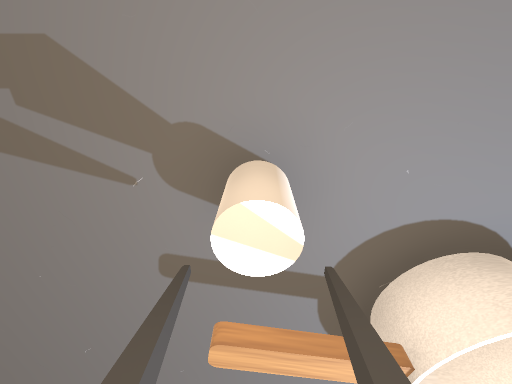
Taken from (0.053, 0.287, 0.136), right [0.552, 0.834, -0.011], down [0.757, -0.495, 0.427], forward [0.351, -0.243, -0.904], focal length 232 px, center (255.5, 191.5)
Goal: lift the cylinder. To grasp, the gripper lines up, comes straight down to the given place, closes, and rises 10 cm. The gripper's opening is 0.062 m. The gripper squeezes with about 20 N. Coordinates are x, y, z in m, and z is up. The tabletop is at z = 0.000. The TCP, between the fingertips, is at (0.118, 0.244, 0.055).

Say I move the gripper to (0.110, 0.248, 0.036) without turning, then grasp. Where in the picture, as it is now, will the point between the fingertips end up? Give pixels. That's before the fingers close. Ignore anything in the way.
(256, 231)

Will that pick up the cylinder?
Yes
